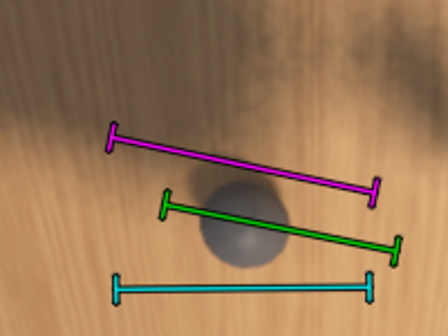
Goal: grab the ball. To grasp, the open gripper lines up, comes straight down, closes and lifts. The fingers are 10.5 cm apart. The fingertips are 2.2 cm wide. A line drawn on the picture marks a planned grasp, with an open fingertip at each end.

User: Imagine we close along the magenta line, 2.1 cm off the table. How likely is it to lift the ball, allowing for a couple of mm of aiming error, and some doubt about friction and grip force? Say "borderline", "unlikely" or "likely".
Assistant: unlikely
